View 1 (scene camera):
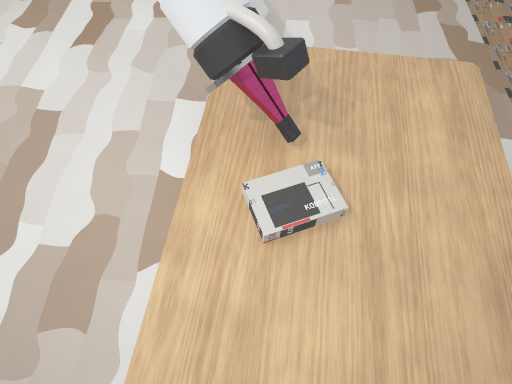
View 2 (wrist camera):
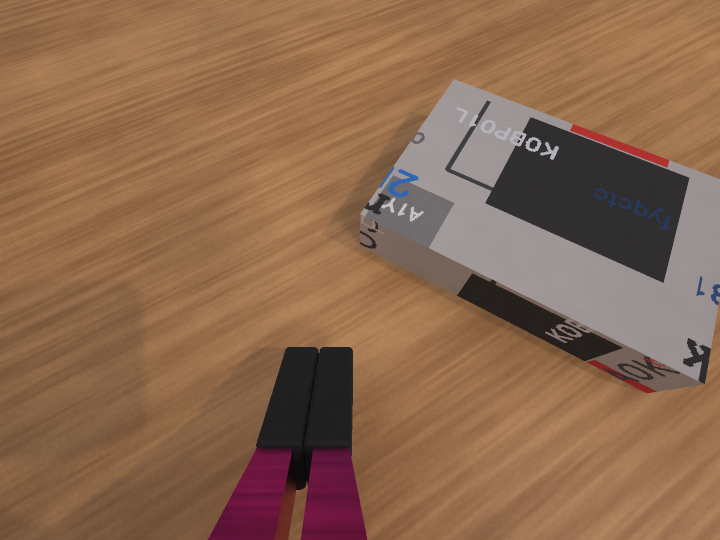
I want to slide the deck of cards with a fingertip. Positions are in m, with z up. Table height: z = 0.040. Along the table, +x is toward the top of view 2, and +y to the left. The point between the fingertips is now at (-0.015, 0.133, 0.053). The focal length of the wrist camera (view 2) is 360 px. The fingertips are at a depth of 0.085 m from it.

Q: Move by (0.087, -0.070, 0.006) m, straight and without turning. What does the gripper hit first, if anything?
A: The deck of cards

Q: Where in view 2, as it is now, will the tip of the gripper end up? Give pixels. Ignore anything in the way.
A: (547, 90)
